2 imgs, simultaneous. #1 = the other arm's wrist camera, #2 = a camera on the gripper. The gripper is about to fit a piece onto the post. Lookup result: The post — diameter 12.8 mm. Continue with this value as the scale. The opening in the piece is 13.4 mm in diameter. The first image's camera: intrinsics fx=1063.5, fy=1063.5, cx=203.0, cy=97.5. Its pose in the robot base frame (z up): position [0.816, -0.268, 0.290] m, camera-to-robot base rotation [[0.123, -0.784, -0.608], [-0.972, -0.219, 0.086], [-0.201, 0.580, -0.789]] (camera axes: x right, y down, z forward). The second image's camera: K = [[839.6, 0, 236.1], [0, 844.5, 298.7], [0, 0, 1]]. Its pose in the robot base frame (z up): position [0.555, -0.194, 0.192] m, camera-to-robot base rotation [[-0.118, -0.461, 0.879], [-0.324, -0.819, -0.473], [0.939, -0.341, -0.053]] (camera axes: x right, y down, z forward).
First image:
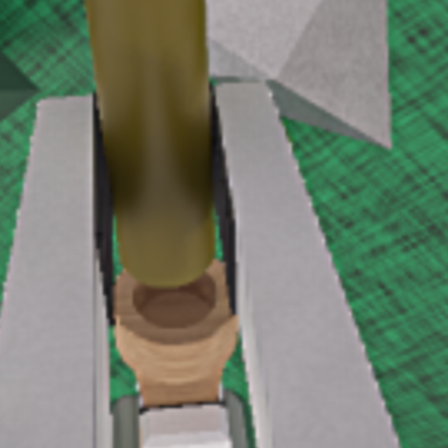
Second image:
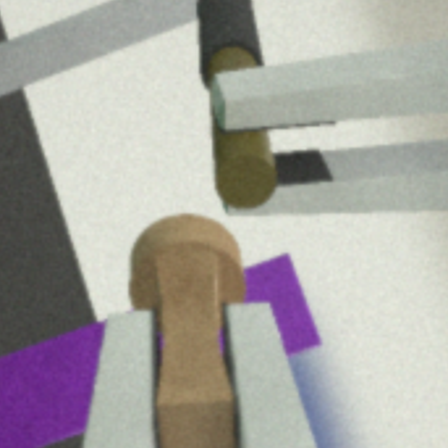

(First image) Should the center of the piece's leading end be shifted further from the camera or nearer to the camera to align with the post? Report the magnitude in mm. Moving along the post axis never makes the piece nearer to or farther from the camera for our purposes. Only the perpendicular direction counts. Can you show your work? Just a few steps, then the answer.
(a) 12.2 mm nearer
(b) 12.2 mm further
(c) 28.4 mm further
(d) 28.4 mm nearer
The first image: leading end at (174, 294), post at (167, 248)
The second image: leading end at (185, 261), post at (245, 182)
Let g be the gap along the axis, d the offset away from the first image's camera, and s the offset to the right in the first image
s ≈ 0.6 mm
In the first image it looks 7.2 mm out along the axis: 0.63 g - 0.77 d = 7.2
In the second image it looks -12.3 mm across the axis (right is positive): -1.0 d - 0.09 s = -12.3
Solving: g = 26.4 mm, d = 12.2 mm
Answer: a
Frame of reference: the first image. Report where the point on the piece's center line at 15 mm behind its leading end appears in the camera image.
(177, 352)
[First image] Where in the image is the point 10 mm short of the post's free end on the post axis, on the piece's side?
(171, 294)
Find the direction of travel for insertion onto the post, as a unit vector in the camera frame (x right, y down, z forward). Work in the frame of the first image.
[-0.03, -0.73, -0.68]
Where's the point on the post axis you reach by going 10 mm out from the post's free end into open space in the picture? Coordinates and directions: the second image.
(248, 208)
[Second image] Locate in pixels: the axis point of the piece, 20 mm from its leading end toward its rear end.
(190, 330)
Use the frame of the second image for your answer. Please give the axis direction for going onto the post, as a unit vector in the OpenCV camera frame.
[-0.05, -0.60, 0.80]
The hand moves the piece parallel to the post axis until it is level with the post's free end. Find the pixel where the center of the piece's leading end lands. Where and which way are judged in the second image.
(185, 187)
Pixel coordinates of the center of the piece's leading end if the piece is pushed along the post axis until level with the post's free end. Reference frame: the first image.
(165, 179)
